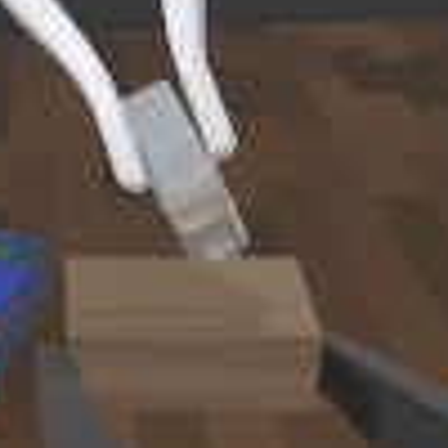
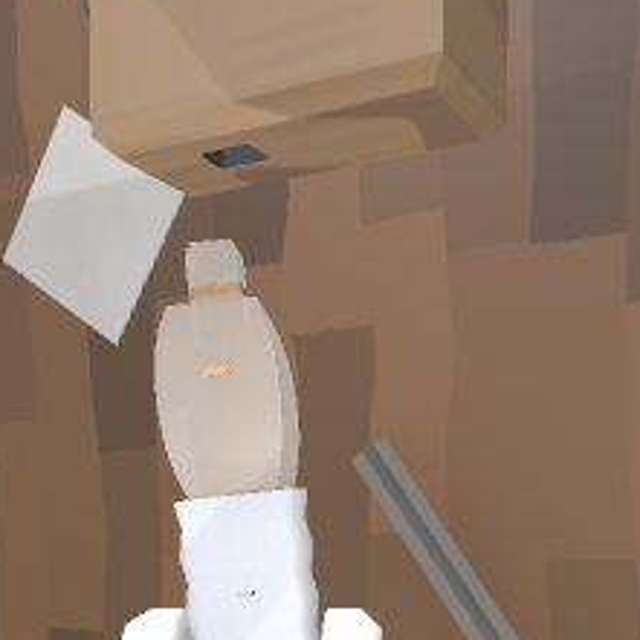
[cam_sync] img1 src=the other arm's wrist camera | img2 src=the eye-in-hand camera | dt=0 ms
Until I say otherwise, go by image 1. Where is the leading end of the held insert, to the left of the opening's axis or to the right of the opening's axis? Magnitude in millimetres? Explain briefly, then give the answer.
Tip at (225, 260), opening at (214, 282)
Gap along the axis ≈ 6.9 mm
Pushed straight in, it lands at (232, 284)
Its miss has a component of 17.1 px to the right
Scale that way ≈ 7.07 px/mm
Offset = 17.1 / 7.07 = 2.4 mm
Answer: Right, 2.4 mm

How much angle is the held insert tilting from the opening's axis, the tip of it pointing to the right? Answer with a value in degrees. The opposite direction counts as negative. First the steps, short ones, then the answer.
Tip at (225, 260)
50 mm back along its center line: (156, 123)
If it were straight, that would be at (189, 121)
The difference has a component of 32.3 px to the left
At about 5.46 px/mm, that's 32.3 / 5.46 = 5.9 mm
Its rear end leans asin(5.9 / 50) = 7° that way, so its tip points to the right
Answer: 7

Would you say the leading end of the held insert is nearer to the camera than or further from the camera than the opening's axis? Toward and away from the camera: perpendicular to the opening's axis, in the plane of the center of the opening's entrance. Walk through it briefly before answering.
Image 1: tip at (225, 260), opening at (214, 282)
Image 2: tip at (213, 245), opening at (234, 156)
Let g be the gap along the axis, d the offset away from image 1's camera, and s the offset to the right in image 1
s ≈ 2.4 mm
In image 1 it looks 3.0 mm out along the axis: 0.56 g - 0.83 d + 0.01 s = 3.0
In image 2 it looks 7.1 mm out along the axis: 0.92 g + 0.35 d + 0.14 s = 7.1
Solving: g = 6.9 mm, d = 1.1 mm
Answer: Further

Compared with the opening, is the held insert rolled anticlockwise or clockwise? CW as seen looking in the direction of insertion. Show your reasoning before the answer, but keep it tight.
Across its tip, its midline runs from (215, 264) to (236, 255)
Matched to the opening, that would run from (214, 260) to (237, 259)
So it's rolled about 24° clockwise
Answer: Clockwise
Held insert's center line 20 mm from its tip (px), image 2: (238, 475)
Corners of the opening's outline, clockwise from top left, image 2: (198, 154), (248, 143), (271, 158), (222, 168)
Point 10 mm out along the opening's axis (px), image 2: (235, 276)
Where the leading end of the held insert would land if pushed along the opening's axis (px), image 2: (212, 163)
